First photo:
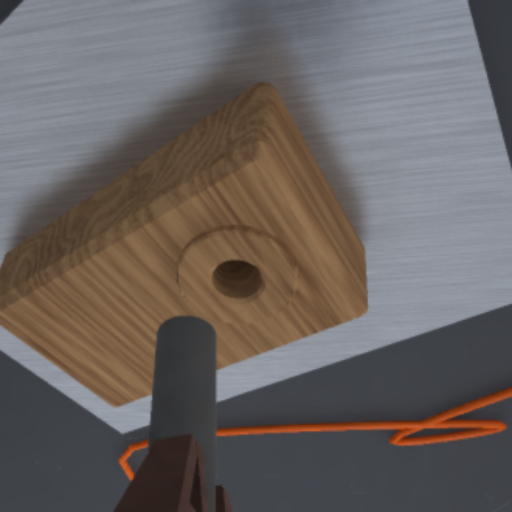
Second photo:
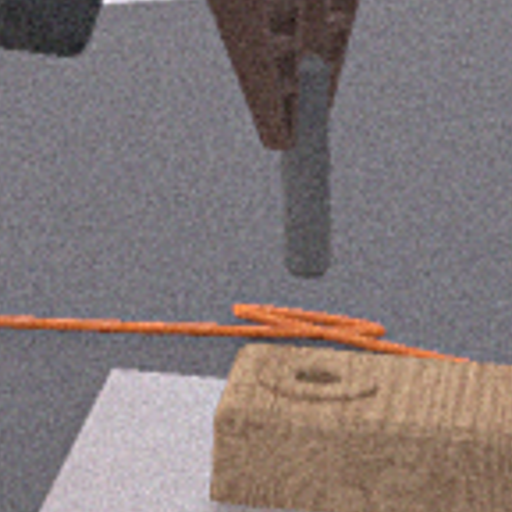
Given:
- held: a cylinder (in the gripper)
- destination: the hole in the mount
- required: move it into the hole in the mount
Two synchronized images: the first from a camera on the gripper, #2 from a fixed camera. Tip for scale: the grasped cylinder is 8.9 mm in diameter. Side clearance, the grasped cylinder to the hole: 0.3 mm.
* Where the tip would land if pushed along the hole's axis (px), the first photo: [202, 225]
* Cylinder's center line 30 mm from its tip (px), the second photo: [304, 111]
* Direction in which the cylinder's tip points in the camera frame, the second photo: [0.03, 0.98, 0.21]
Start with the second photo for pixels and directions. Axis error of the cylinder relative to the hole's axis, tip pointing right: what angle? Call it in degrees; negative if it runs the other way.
5
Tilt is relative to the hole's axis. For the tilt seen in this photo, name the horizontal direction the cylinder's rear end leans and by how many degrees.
Left, 5°
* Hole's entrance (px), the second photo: [319, 375]
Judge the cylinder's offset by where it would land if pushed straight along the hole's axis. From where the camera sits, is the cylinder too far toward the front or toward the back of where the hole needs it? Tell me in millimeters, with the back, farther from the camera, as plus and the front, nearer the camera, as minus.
-13.3 mm
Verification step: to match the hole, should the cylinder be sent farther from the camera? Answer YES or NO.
YES
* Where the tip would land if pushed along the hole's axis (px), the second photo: [301, 396]
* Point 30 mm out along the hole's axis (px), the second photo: [328, 220]
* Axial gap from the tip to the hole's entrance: 23.3 mm
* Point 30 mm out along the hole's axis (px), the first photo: [223, 415]
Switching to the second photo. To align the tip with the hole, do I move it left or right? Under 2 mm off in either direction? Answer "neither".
Right
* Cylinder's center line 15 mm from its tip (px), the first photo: [183, 411]
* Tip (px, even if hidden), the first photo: [187, 329]
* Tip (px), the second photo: [308, 274]
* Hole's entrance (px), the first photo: [236, 282]
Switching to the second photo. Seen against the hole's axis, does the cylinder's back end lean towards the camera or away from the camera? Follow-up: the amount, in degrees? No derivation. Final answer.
Away, 2°
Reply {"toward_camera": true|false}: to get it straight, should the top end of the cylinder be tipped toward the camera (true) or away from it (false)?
{"toward_camera": true}
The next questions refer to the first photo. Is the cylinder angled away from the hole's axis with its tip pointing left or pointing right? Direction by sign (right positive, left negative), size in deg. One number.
-5
